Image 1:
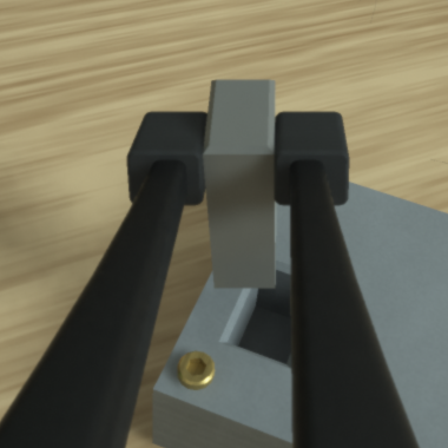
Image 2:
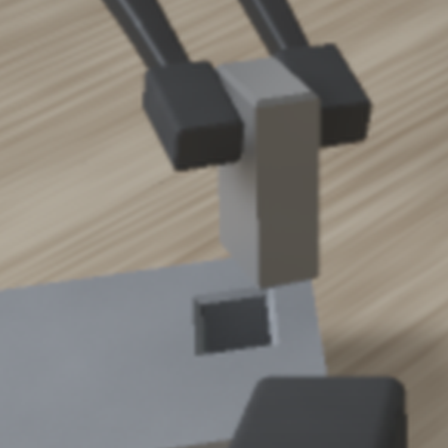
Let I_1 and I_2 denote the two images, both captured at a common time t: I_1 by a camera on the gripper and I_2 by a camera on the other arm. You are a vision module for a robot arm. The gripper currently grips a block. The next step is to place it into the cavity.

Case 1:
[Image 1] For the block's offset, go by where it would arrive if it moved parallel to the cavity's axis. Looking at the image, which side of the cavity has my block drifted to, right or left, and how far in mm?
Left, 6.6 mm

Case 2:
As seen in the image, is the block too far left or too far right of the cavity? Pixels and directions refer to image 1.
Too far left

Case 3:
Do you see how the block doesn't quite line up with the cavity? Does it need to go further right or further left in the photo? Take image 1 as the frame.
It needs to go further right.

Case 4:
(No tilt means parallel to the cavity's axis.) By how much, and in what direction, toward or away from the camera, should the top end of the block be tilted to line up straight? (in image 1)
1.6° toward the camera

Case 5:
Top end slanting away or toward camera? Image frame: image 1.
away

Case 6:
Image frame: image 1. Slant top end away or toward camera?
toward

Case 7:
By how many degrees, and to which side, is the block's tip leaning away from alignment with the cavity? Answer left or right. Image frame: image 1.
6.6 degrees, right

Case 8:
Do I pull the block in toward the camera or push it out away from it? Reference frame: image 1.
Pull it in toward the camera, 3.7 mm.

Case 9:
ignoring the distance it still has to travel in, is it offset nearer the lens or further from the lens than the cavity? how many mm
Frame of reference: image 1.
further from the lens, 3.7 mm

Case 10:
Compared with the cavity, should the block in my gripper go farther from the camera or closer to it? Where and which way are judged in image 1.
It should go closer to the camera.

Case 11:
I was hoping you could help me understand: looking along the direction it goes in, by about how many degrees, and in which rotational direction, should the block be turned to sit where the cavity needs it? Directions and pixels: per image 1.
18.5° clockwise

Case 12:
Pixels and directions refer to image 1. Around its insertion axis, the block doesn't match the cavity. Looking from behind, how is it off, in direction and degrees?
Counter-clockwise by 18.5°

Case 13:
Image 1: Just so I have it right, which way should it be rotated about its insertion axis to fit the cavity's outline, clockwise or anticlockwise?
Clockwise
